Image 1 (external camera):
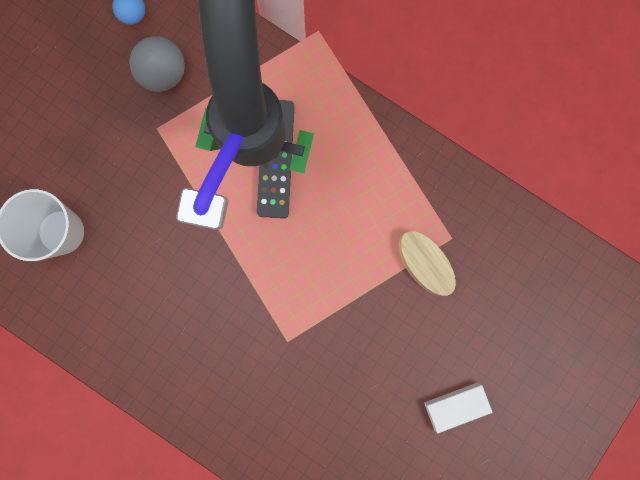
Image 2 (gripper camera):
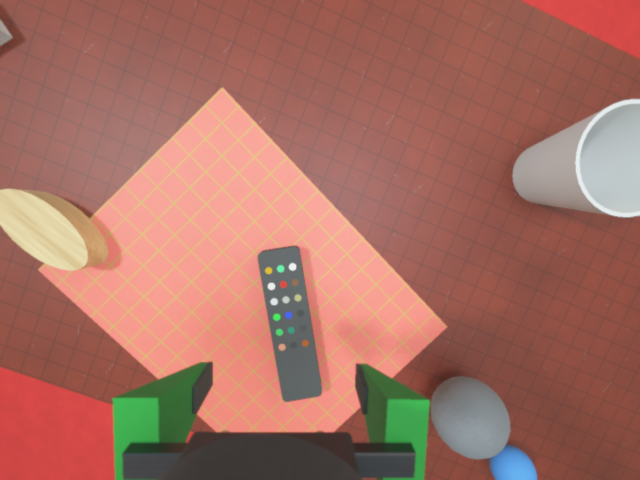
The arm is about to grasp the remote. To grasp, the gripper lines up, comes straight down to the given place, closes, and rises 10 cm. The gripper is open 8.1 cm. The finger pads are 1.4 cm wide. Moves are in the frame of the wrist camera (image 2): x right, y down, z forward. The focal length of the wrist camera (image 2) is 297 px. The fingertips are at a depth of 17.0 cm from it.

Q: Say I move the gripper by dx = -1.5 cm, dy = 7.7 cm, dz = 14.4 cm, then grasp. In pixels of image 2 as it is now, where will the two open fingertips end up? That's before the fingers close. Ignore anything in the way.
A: (248, 384) and (324, 385)

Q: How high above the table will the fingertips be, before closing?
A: 0.9 cm

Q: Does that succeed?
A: Yes
